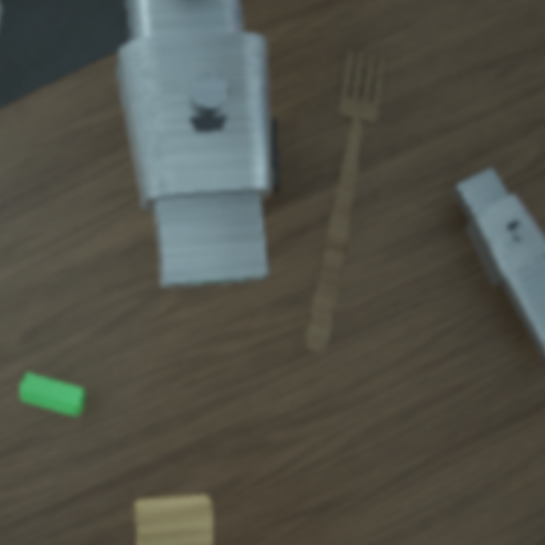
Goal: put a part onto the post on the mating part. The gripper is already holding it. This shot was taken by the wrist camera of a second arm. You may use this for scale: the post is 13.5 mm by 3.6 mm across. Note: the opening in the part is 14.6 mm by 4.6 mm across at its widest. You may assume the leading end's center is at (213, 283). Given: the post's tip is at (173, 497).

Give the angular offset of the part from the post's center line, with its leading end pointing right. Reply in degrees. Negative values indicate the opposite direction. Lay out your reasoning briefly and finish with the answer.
Leading end at (213, 283)
50 mm back along its center line: (188, 47)
If it were straight, that would be at (196, 45)
The difference has a component of 8.4 px left
At about 4.77 px/mm, that's 8.4 / 4.77 = 1.8 mm
Its rear end leans asin(1.8 / 50) = 2° that way, so its leading end points right
Answer: 2
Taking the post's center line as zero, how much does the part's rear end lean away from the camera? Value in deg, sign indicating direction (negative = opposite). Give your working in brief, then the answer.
If it were straight, the part would be seen about 93° from end-on
It's seen about 94° from end-on
Its rear end leans 94 - 93 = 1° away from the camera, so its leading end points toward the camera
Answer: 1
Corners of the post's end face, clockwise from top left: (140, 498), (204, 494), (206, 496), (140, 500)
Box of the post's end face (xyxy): [140, 494, 206, 500]
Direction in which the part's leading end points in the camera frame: [0.08, 1.00, -0.01]
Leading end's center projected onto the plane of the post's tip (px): (221, 475)
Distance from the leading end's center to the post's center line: 20.5 mm
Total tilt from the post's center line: 2°
